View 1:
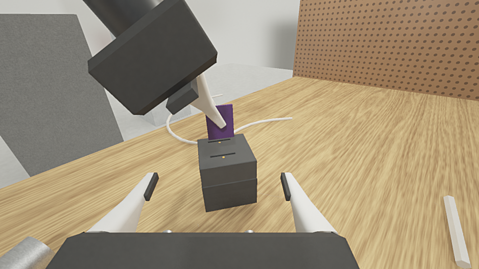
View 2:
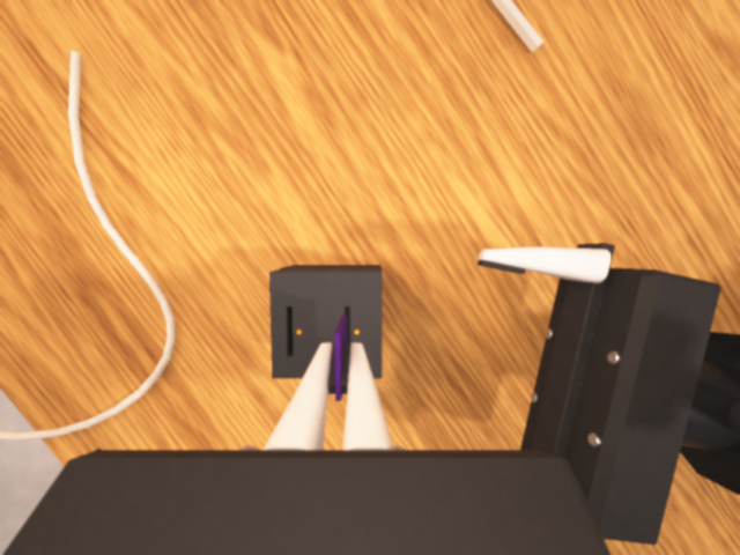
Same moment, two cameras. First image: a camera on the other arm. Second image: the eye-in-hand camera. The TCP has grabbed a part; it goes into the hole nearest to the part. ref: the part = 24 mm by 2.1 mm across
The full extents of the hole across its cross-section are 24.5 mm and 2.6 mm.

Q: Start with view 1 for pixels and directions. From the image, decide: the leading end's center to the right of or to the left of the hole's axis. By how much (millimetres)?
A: 0.0 mm
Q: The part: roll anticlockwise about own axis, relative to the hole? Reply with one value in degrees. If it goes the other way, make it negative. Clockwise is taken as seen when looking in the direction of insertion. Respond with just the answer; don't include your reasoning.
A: 0
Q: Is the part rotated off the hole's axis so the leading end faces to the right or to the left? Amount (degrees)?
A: 0°
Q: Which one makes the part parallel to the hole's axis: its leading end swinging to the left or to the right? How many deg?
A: 0°
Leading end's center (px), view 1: (221, 138)
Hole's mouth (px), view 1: (222, 154)
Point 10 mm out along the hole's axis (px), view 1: (222, 146)
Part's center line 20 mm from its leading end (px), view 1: (219, 118)
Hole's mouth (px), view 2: (347, 331)
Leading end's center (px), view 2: (344, 342)
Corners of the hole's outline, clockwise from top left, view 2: (344, 307), (350, 307), (350, 356), (345, 356)
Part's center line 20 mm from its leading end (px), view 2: (340, 356)
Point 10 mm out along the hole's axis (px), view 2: (346, 337)
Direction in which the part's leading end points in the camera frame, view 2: [0.00, -0.09, 1.00]
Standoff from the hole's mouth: 18.7 mm
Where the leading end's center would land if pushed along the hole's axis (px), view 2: (347, 331)
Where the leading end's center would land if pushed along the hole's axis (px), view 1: (222, 154)
